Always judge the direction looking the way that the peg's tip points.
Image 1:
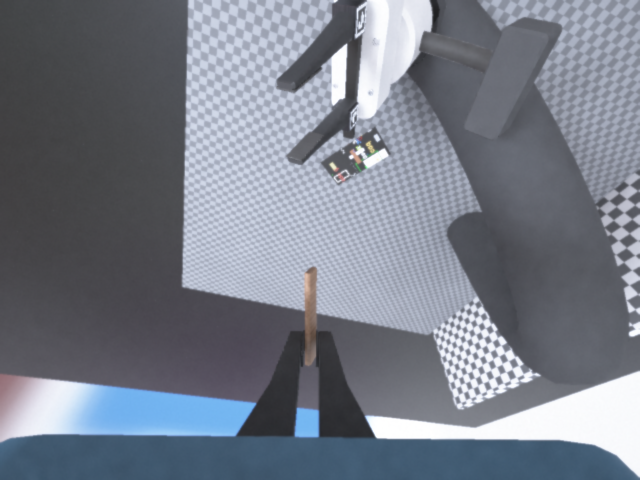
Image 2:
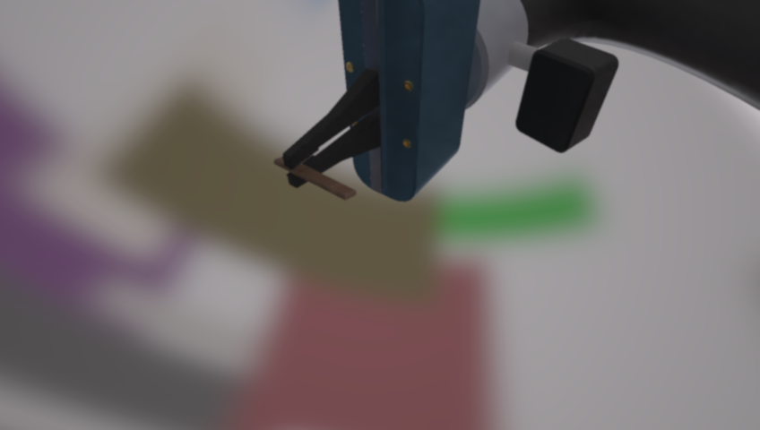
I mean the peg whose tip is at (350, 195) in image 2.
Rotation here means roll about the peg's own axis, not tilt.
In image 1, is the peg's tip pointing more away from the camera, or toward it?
Toward
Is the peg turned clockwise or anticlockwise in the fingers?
Anticlockwise
